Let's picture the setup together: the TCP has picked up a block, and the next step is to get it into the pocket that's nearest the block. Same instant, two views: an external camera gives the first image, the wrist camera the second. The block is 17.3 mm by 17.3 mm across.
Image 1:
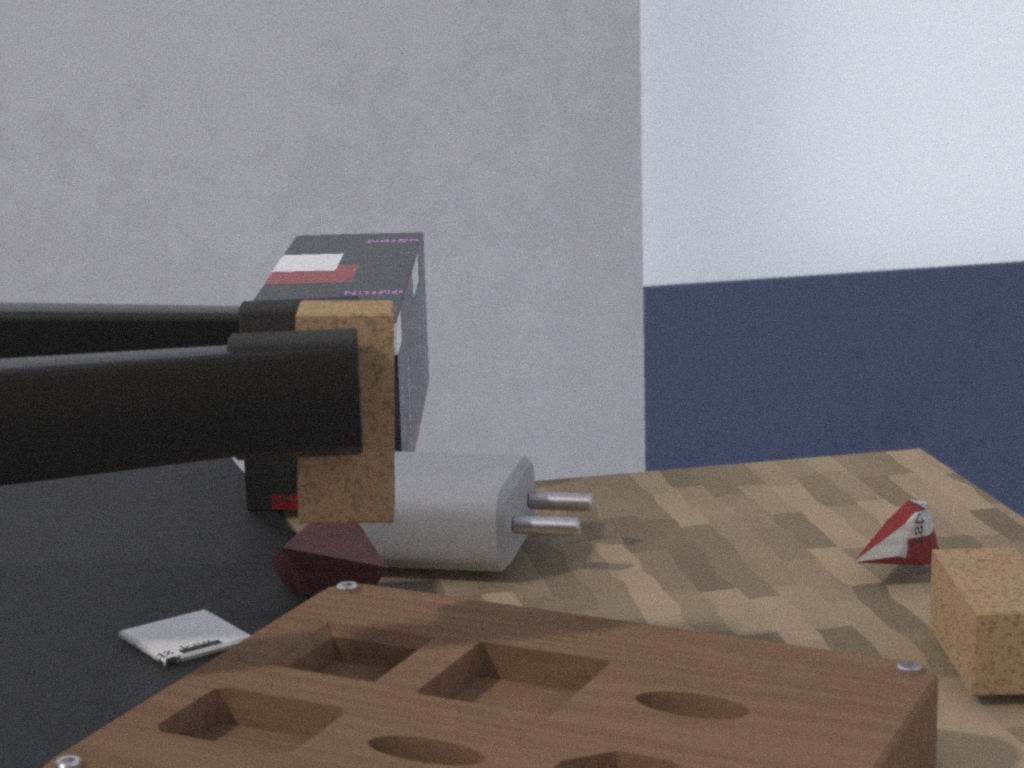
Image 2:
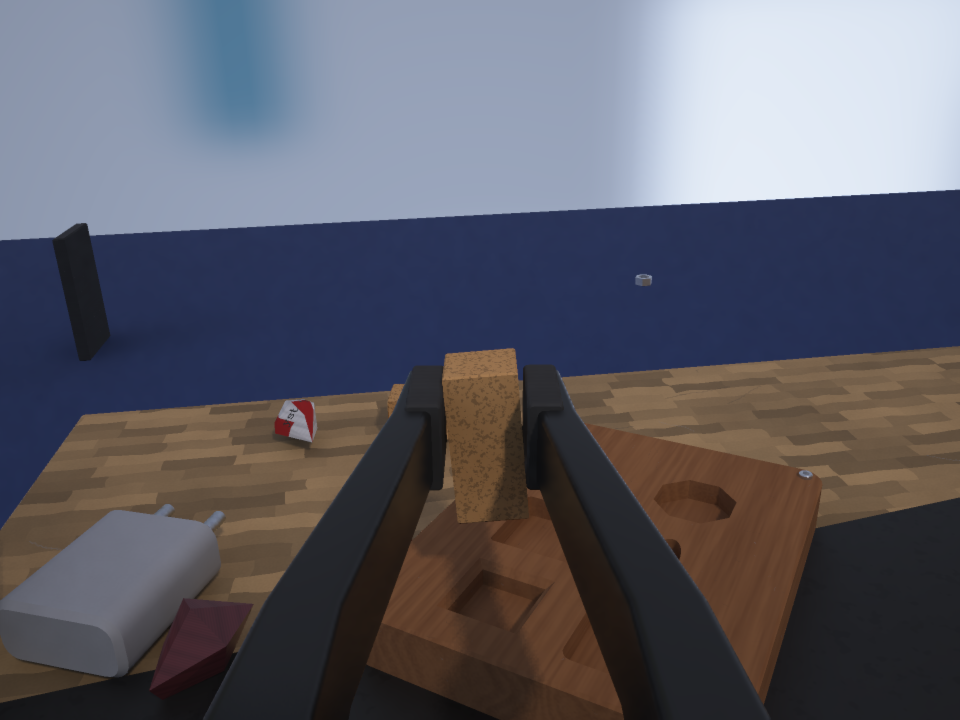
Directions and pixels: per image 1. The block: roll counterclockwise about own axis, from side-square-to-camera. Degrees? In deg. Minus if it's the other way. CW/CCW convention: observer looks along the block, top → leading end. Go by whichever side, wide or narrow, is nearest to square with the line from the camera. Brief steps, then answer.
Across its leading end, its midline runs from (303, 512) to (392, 512)
Square to the camera, that would run from (303, 512) to (392, 511)
So it's rolled about 2° clockwise
Answer: -2

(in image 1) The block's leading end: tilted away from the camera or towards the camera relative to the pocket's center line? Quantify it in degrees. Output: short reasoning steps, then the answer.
If it were straight, the block would be seen about 73° from end-on
It's seen about 76° from end-on
Its top leans 76 - 73 = 3° away from the camera, so its leading end points towards the camera
Answer: towards, 3°

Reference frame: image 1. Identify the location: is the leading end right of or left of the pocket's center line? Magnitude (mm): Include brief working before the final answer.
Leading end at (347, 512), pocket at (350, 650)
Gap along the axis ≈ 27.0 mm
Pushed straight in, it lands at (354, 649)
Its miss has a component of 3.7 px right
Scale that way ≈ 5.35 px/mm
Offset = 3.7 / 5.35 = 0.7 mm
Answer: right, 0.7 mm

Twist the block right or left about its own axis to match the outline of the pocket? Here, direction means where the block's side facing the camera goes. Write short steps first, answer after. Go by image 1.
Across its leading end, its midline runs from (303, 512) to (392, 512)
Matched to the pocket, that would run from (309, 507) to (386, 517)
So it's rolled about 29° right
Answer: left

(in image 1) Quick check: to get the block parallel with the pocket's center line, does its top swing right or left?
left

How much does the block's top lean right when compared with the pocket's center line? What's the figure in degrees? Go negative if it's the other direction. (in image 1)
2

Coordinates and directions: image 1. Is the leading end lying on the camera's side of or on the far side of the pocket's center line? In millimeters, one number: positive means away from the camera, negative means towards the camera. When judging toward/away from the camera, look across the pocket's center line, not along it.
0.5
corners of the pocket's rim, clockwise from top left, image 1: (279, 661), (332, 626), (420, 640), (370, 676)
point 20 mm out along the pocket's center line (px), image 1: (345, 549)
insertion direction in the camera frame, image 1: [0.03, 0.97, 0.24]
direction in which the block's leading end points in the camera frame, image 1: [-0.01, 0.98, 0.18]
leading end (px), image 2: (493, 504)
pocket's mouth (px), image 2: (497, 593)
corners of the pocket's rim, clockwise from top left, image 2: (482, 563), (545, 583), (513, 626), (446, 603)
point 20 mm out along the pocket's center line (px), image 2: (495, 529)
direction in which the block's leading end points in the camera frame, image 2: [0.09, 0.94, 0.34]
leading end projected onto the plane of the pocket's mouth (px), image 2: (495, 591)
